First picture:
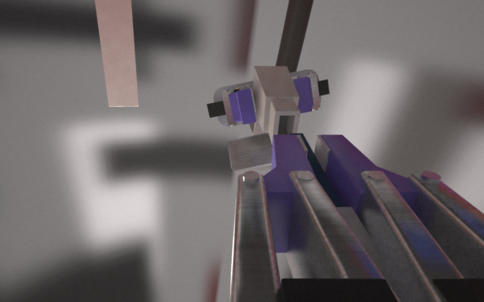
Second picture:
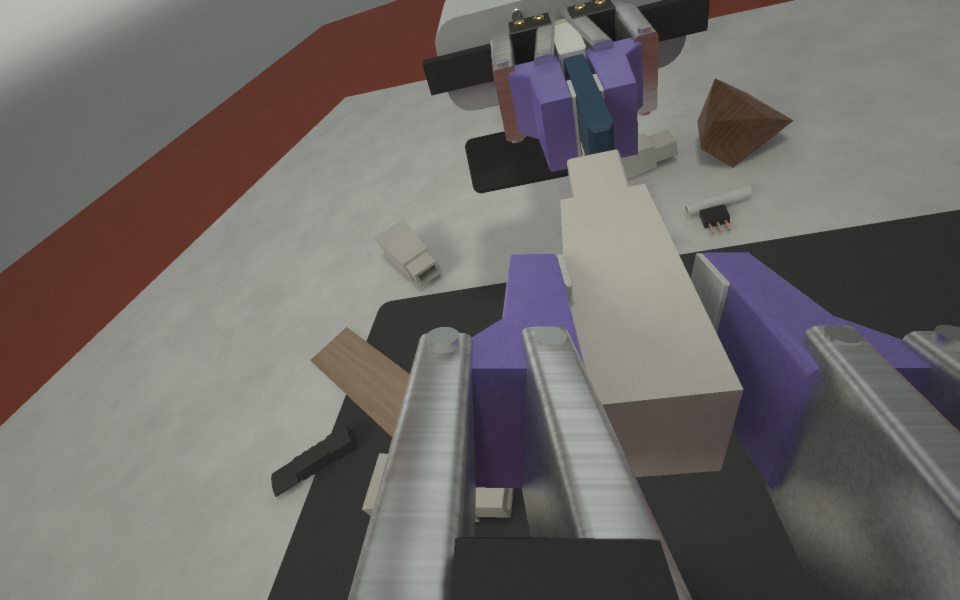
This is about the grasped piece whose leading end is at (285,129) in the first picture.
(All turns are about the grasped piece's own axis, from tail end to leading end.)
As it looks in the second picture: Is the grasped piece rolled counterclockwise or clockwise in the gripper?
Counterclockwise
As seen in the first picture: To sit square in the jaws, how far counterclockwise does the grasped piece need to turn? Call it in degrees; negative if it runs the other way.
13
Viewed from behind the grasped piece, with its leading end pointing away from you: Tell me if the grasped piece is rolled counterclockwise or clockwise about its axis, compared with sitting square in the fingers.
Counterclockwise
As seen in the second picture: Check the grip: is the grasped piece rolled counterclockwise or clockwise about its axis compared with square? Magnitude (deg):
Counterclockwise, 13°
